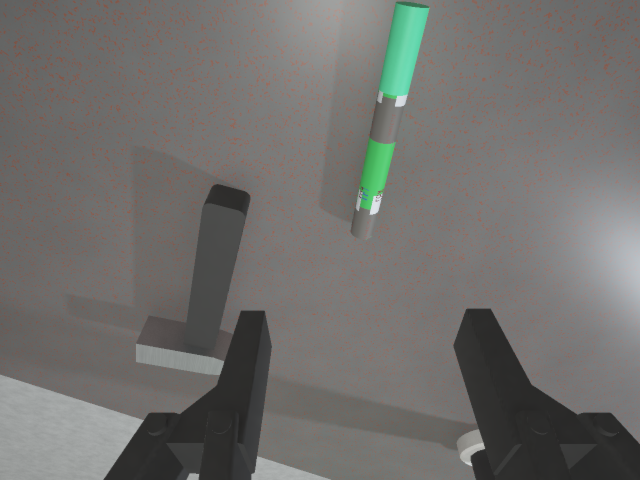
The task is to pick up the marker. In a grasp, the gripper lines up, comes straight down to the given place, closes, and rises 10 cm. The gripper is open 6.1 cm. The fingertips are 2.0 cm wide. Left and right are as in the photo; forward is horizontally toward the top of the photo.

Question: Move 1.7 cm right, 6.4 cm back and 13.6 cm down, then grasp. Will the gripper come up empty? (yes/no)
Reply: no
